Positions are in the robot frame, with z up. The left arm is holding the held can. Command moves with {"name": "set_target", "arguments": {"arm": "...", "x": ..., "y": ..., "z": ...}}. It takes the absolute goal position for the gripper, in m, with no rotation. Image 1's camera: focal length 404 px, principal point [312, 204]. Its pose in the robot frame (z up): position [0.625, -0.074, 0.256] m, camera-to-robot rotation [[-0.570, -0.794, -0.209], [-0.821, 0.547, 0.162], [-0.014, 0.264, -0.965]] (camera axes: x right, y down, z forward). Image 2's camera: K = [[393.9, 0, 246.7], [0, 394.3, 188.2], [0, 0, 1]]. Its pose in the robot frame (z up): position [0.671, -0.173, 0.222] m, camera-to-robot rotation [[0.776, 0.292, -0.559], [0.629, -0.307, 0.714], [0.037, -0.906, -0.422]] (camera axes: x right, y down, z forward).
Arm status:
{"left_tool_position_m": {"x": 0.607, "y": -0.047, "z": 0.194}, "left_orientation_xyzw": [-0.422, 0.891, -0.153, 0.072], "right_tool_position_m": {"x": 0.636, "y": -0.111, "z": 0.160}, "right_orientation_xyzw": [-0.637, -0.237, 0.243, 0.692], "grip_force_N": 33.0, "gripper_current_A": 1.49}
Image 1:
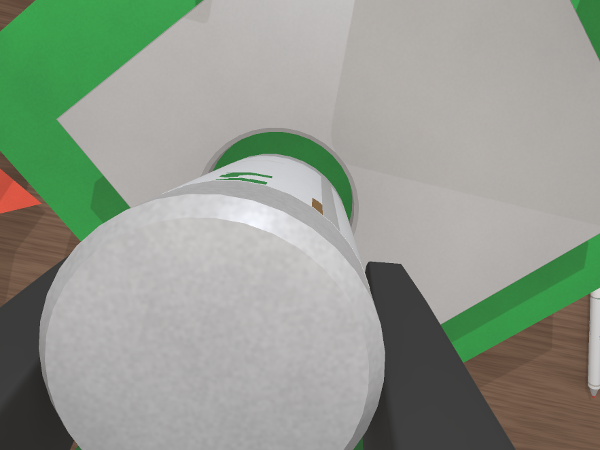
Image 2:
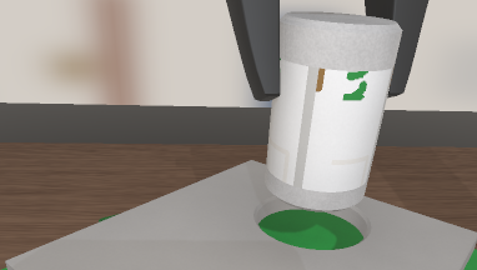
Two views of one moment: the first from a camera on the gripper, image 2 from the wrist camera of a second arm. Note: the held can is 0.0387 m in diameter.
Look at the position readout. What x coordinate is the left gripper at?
0.607
